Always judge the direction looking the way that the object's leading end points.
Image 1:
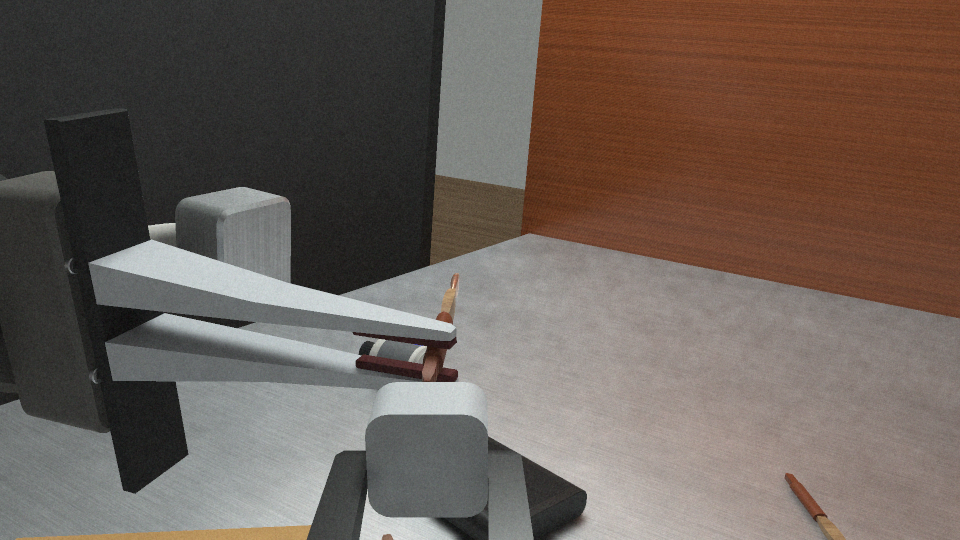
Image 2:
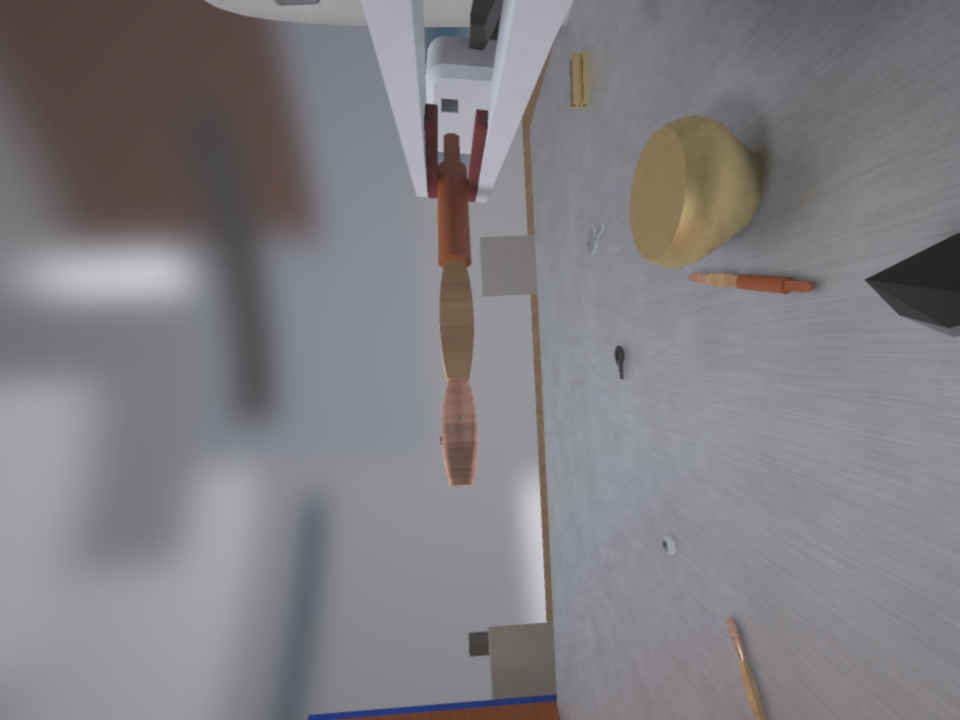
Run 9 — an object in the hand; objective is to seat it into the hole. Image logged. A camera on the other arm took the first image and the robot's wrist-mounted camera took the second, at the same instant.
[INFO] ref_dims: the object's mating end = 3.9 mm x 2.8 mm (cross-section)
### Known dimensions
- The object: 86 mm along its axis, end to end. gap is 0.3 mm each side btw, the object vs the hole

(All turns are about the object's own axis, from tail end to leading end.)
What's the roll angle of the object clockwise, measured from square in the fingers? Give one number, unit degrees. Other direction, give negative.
-2
